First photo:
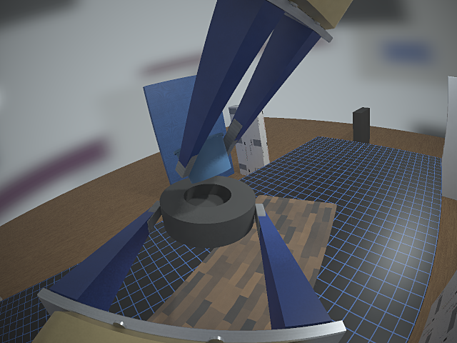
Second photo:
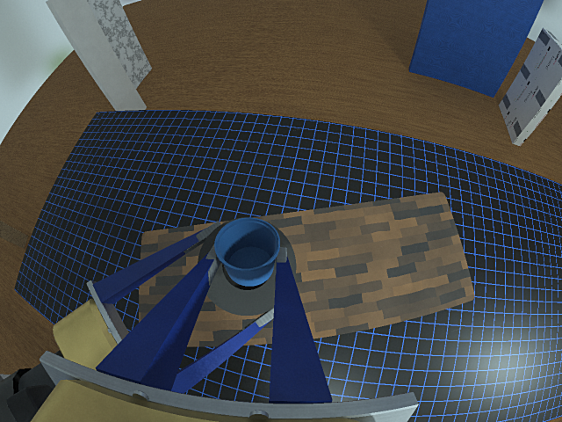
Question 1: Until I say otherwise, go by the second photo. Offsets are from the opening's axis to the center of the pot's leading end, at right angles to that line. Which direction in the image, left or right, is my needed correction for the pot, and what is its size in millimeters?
Left, 4 mm

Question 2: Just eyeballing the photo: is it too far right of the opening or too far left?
It's too far right.

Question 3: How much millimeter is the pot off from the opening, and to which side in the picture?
4 mm to the right

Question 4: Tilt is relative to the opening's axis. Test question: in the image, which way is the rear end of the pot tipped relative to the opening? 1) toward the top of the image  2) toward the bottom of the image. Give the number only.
1

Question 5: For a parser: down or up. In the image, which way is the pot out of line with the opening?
down
